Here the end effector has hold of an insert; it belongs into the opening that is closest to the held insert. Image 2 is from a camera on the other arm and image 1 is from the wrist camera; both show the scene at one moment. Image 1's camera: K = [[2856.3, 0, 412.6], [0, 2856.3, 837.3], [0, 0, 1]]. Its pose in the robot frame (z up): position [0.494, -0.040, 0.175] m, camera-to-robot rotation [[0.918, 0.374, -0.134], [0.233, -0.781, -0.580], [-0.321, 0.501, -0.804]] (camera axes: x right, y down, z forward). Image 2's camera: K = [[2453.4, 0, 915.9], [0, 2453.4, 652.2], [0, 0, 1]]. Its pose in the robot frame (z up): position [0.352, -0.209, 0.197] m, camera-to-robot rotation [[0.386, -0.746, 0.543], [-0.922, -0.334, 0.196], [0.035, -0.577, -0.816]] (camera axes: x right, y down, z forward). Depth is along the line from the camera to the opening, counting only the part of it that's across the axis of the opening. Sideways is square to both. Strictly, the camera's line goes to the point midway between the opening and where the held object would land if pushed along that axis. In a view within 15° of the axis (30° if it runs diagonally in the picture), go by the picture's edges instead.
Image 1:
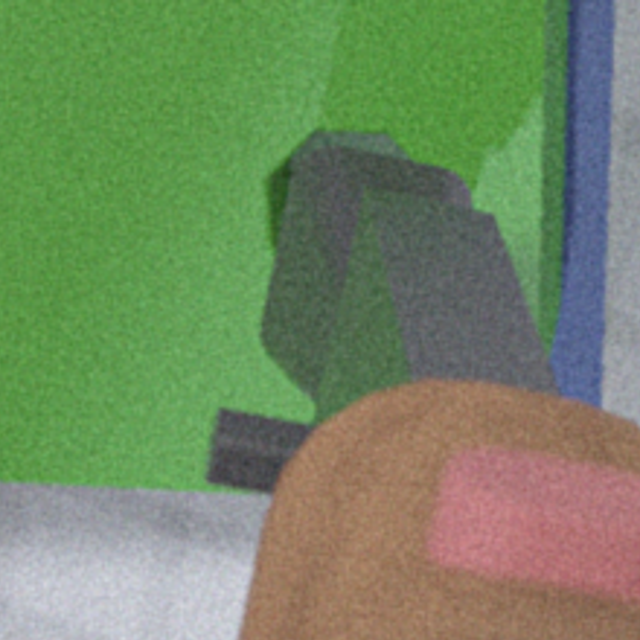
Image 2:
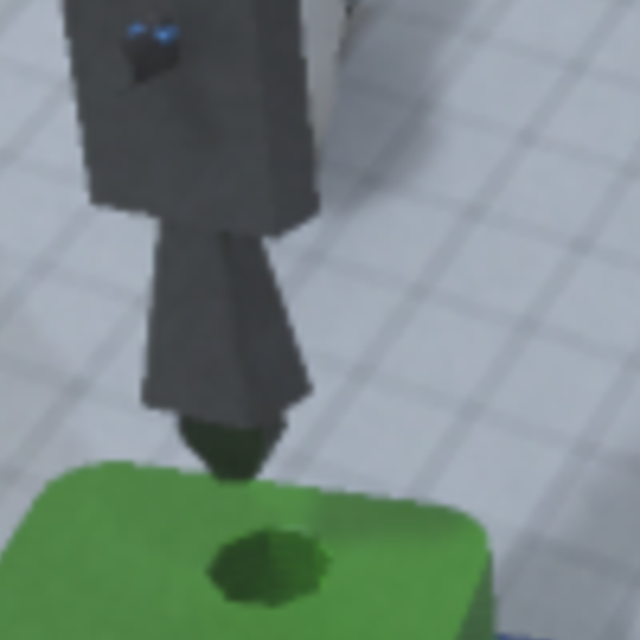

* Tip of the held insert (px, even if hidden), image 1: (356, 229)
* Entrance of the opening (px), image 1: (352, 217)
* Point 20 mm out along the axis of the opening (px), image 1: (298, 344)
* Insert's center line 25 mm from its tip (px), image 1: (389, 379)
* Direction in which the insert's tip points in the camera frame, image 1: [-0.08, -0.48, 0.87]
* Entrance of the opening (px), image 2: (270, 565)
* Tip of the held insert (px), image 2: (237, 474)
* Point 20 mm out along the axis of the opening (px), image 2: (242, 385)
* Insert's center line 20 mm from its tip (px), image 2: (211, 258)
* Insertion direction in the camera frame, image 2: [-0.06, 0.73, 0.69]
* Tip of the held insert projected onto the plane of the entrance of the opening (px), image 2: (249, 550)
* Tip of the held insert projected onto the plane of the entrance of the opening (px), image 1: (377, 178)

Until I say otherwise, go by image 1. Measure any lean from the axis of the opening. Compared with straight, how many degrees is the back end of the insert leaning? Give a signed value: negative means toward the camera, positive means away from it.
-8°

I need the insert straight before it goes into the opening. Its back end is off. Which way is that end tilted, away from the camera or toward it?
Toward the camera.

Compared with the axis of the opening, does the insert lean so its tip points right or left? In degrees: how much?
Left, 10°

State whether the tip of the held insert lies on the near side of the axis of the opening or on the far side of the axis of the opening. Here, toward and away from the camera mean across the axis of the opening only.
Near side

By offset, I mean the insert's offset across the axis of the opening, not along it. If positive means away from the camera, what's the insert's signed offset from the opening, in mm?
-2.8 mm

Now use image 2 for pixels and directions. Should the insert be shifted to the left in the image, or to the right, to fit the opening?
It should be shifted to the right.

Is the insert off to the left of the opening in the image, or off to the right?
It's off to the left.
